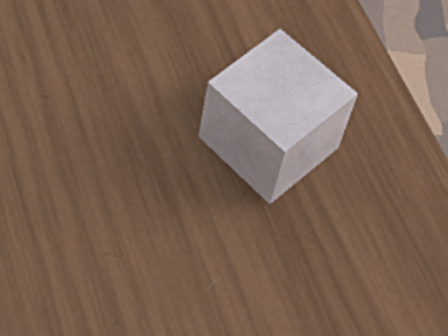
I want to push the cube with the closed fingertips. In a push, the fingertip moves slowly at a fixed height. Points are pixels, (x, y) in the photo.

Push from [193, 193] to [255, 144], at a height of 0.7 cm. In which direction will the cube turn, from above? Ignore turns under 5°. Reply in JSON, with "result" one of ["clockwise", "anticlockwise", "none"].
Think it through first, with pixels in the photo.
In the photo, it goes mostly right.
The center of mass is at [275, 115]. Projected to the push's height, it's at [270, 134].
The push's line passes through the center of mass.
Pushing right, through the center of mass, slides it with almost no turn.
Answer: {"result": "none"}
